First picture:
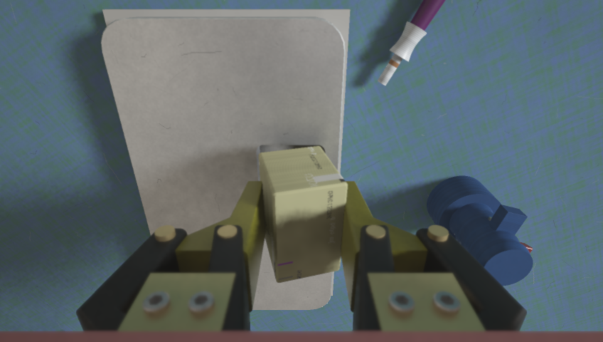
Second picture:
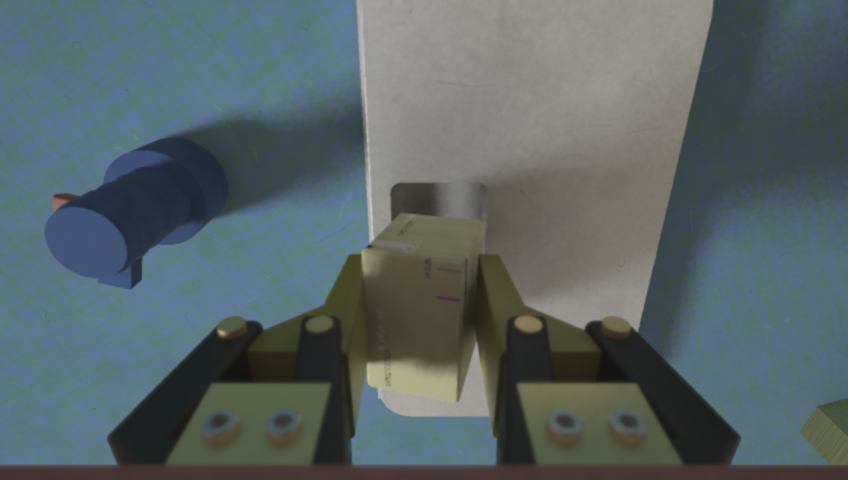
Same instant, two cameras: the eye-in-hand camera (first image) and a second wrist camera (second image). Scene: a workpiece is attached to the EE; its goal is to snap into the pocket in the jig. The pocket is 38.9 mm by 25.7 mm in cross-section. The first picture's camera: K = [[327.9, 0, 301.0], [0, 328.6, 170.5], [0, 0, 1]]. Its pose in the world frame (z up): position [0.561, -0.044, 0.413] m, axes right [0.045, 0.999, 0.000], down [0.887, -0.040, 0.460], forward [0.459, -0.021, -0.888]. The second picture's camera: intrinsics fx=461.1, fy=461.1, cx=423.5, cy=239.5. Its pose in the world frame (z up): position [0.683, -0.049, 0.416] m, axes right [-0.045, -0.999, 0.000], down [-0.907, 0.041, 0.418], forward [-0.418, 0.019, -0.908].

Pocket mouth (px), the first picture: [291, 190]
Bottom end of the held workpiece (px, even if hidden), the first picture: [290, 191]
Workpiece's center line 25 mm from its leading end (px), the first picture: [309, 236]
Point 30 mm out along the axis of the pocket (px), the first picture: [288, 239]
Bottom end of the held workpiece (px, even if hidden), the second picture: [439, 278]
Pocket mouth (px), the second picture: [438, 250]
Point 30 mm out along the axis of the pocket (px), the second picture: [442, 310]
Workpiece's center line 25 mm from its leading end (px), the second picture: [412, 329]
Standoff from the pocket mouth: 8.2 mm
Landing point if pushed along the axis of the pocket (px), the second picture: [438, 264]
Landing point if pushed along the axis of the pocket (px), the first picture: [291, 180]
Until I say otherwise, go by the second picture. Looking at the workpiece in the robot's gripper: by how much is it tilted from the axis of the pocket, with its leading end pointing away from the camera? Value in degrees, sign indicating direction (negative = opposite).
4
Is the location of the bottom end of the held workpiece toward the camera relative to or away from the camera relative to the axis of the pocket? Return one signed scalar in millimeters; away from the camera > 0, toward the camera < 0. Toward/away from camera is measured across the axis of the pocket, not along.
4.4
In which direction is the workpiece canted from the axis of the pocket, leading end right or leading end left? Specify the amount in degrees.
Right, 15°
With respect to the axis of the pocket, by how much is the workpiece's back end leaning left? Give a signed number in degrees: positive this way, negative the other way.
15
